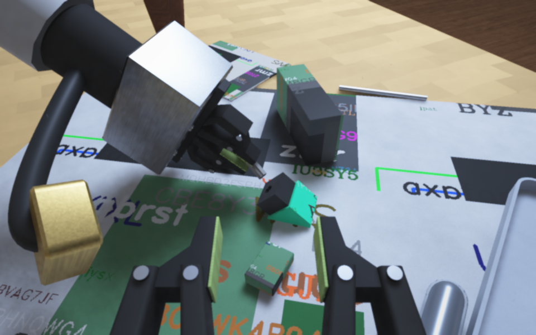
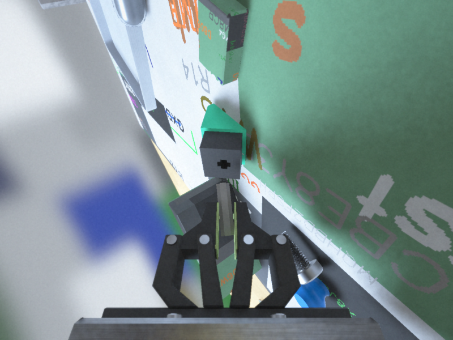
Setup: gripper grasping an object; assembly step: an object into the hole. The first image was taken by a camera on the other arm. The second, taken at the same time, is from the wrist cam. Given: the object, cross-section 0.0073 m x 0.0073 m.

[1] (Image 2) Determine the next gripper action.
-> Swing the object's rear end 16 deg left and 24 deg toward the camera, pivoting on its leading end. Roll it 2 deg counterclockwise, as seen from its rear end. Shift the object 1.4 mm left and 7.5 mm toward the camera. Then push it straight in.
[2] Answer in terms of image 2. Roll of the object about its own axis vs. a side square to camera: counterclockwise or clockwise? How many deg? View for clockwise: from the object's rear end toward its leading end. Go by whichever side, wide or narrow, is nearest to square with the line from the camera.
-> Hard to tell from this view: probably between 8 deg clockwise and 20 deg counterclockwise. A closer look or another angle would help.
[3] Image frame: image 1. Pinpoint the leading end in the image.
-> (263, 176)
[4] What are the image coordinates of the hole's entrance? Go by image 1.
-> (268, 189)
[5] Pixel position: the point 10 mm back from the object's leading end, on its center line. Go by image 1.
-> (255, 167)
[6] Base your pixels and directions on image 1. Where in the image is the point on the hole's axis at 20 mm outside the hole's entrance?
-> (249, 173)
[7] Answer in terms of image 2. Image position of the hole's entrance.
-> (223, 164)
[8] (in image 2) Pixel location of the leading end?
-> (222, 184)
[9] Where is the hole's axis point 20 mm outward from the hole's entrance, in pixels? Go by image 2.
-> (218, 193)
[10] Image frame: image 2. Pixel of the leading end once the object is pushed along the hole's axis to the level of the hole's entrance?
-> (224, 173)
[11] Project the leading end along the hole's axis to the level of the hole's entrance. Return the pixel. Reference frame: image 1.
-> (270, 182)
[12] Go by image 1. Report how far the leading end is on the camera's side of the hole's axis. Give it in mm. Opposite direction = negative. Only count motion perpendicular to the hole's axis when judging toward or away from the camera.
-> -5.5
